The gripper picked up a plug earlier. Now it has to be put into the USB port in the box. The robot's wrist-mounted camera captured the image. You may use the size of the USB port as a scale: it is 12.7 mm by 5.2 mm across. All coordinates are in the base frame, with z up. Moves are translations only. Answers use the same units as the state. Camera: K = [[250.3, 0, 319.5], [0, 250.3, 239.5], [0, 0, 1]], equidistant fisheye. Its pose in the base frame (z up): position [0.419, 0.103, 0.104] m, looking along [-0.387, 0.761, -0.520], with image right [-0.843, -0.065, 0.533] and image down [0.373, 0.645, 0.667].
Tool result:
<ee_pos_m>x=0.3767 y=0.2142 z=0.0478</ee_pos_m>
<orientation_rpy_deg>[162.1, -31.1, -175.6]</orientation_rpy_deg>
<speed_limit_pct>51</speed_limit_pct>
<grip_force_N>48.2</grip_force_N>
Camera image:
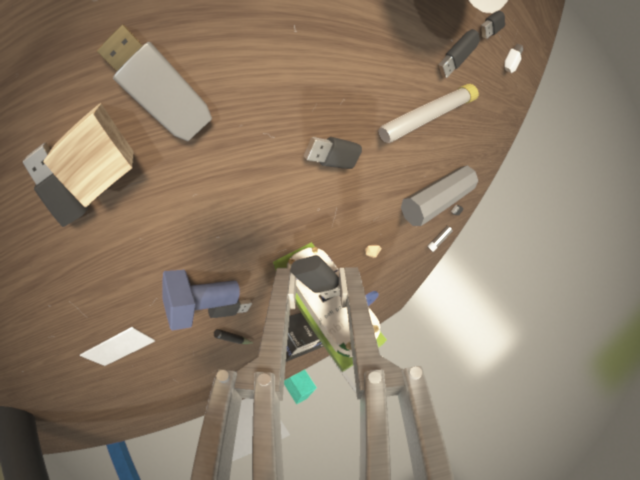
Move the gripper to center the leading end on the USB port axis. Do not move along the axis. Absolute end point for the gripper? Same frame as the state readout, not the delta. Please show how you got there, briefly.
Now at x=0.3767 y=0.2142 z=0.0478
Move by x=0.0012 y=0.0001 z=-0.0031
x: 0.3767 + 0.0012 = 0.3779
y: 0.2142 + 0.0001 = 0.2143
z: 0.0478 - 0.0031 = 0.0447
=> x=0.3779 y=0.2143 z=0.0447
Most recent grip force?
48.2 N
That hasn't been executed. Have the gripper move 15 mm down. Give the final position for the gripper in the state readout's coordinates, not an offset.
x=0.3767 y=0.2142 z=0.0328
